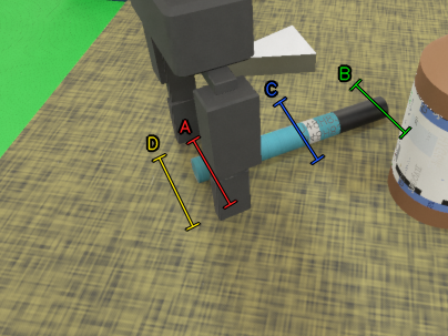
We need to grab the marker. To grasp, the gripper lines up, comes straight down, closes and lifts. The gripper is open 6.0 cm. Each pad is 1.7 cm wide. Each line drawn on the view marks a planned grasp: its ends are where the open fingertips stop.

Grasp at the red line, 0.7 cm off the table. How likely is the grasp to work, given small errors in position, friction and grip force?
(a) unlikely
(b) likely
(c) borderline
b
